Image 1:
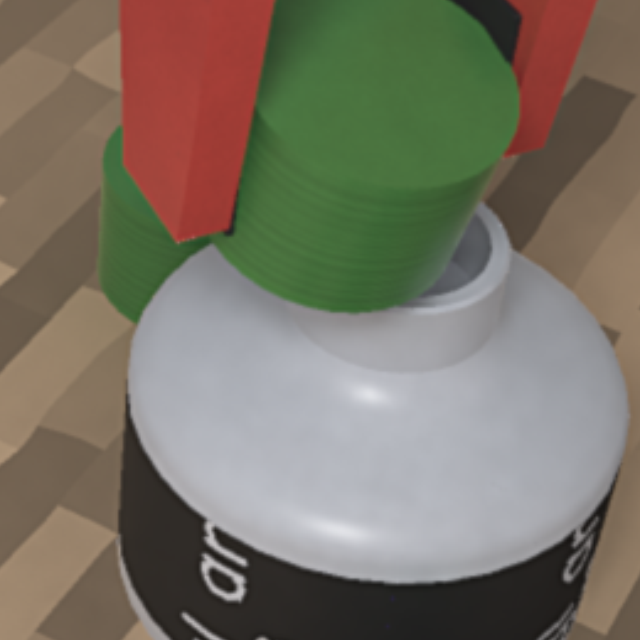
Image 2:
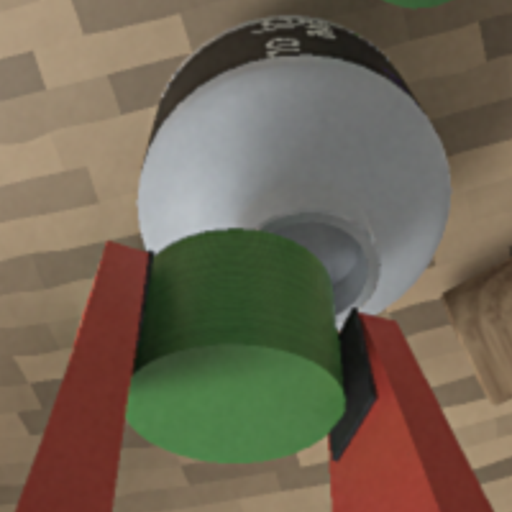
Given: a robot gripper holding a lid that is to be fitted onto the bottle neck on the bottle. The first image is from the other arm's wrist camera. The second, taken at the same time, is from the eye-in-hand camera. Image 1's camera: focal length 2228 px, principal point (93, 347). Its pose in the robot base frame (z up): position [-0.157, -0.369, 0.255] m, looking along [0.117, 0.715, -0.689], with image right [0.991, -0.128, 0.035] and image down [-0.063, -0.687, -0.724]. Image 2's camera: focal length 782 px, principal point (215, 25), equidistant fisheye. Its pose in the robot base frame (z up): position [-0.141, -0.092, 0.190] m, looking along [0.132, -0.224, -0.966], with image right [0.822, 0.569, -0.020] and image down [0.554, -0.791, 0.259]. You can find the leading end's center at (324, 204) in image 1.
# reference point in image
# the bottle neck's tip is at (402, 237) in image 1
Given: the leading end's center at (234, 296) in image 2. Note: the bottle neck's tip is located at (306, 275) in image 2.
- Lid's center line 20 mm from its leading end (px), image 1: (368, 100)
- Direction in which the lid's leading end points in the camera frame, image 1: [-0.18, 0.58, 0.80]
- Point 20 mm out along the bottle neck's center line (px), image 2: (316, 338)
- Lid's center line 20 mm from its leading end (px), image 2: (233, 388)
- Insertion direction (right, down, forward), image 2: [0.02, -0.26, 0.97]
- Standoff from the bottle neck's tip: 11.2 mm
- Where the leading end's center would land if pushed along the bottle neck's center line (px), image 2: (234, 263)
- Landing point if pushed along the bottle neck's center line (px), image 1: (315, 270)
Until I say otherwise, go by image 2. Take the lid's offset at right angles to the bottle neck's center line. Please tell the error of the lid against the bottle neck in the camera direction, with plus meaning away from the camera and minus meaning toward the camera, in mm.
-4.1 mm
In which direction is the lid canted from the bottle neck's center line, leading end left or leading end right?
Right
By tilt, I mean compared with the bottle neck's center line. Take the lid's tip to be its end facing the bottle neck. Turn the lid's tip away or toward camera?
away
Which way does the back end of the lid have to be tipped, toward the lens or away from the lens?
Toward the lens
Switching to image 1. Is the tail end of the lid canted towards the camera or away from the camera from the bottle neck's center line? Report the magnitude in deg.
Towards, 9 deg
